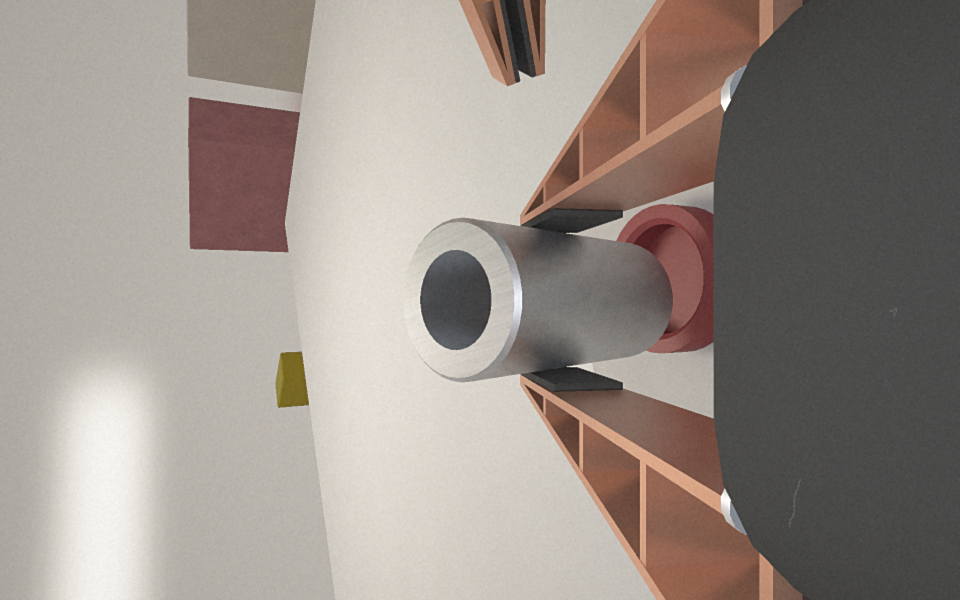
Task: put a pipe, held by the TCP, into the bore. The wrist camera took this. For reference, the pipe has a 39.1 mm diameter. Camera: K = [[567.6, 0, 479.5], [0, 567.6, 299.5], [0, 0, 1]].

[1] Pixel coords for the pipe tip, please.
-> [617, 299]

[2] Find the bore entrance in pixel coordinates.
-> [655, 279]

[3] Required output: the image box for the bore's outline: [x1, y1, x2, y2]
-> [619, 223, 698, 334]

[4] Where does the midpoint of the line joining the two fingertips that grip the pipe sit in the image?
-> [548, 300]

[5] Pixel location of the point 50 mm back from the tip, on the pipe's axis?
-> [527, 299]

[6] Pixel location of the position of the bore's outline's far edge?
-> [619, 279]

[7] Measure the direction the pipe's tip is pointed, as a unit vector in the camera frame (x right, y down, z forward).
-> [0.67, 0.00, 0.74]

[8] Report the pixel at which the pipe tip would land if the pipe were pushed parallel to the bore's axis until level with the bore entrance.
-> [659, 299]

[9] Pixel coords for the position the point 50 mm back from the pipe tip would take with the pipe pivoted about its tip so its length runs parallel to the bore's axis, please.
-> [485, 300]

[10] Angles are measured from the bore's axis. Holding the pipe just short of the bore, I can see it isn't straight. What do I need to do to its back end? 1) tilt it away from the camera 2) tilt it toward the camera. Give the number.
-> 1

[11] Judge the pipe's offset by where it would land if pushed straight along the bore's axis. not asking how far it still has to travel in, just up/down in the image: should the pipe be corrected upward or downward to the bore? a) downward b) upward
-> b

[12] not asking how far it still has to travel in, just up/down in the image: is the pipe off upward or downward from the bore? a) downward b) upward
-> a

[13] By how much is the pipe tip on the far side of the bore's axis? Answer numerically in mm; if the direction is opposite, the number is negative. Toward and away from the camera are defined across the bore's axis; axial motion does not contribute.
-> -2.0
